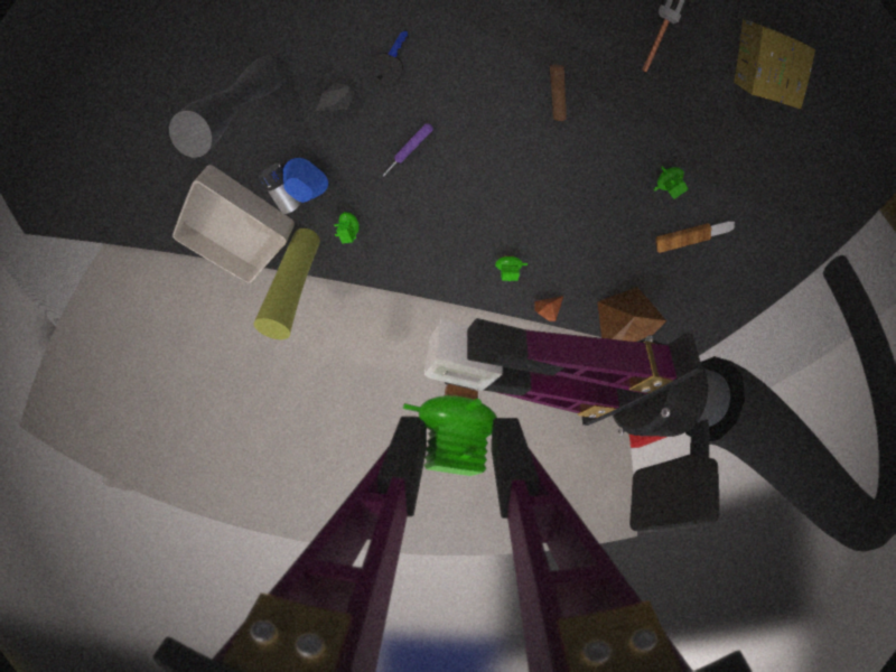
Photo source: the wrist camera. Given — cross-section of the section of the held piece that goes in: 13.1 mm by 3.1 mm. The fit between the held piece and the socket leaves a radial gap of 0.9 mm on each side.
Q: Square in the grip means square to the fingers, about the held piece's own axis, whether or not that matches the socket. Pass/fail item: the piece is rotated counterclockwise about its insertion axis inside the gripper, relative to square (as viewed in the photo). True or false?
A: False

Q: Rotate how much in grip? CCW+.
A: +21.0°

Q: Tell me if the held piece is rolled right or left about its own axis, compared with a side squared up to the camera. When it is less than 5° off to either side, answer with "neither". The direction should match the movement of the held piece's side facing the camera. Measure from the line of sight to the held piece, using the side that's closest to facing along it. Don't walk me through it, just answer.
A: right

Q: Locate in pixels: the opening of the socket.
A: (463, 378)

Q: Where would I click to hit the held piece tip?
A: (462, 388)

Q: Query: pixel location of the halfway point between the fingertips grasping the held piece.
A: (459, 434)

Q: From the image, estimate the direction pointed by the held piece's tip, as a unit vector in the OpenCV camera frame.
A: [0.10, -0.85, 0.52]

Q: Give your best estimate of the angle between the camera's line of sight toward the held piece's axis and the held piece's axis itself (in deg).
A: 67.1°

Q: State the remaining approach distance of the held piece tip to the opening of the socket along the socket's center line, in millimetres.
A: 4 mm

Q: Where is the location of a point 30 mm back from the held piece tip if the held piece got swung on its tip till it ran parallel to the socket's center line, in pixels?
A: (455, 462)

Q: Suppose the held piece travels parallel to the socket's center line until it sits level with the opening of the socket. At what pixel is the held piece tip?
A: (462, 378)
